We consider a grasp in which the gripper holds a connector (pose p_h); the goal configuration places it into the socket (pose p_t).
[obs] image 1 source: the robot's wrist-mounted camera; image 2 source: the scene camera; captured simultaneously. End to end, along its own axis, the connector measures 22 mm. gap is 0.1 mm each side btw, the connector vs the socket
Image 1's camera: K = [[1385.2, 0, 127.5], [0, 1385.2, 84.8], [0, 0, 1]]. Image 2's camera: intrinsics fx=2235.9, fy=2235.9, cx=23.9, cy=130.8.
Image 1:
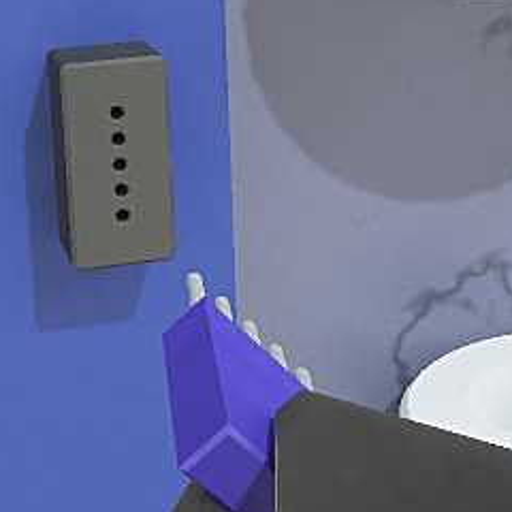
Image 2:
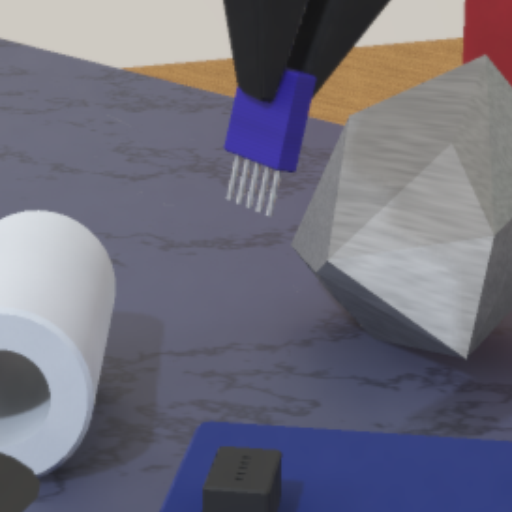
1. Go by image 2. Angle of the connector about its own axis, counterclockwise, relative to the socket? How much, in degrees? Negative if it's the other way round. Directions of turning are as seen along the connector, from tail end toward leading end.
43
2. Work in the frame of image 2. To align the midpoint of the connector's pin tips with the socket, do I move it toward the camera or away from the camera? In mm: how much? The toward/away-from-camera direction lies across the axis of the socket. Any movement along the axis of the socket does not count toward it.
0.0 mm
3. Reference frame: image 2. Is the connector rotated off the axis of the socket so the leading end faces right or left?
left
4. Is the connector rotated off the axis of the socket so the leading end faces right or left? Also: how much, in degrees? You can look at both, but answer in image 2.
11° left
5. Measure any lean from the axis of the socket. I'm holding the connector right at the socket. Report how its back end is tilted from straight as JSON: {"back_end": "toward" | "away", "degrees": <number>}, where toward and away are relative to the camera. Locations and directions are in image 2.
{"back_end": "away", "degrees": 4}
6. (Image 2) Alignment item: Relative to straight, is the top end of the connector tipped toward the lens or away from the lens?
The top end is tipped 4° away from the lens.
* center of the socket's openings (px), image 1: [120, 165]
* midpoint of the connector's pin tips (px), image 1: [247, 327]
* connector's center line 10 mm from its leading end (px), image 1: [267, 406]
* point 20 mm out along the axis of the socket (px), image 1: [170, 229]
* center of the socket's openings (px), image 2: [243, 467]
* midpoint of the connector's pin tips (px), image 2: [248, 207]
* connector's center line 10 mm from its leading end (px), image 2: [262, 143]
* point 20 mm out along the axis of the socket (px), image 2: [245, 343]
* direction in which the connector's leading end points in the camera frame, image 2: [-0.20, 0.97, 0.14]
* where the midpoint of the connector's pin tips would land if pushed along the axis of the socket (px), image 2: [243, 467]
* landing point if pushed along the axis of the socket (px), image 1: [119, 164]
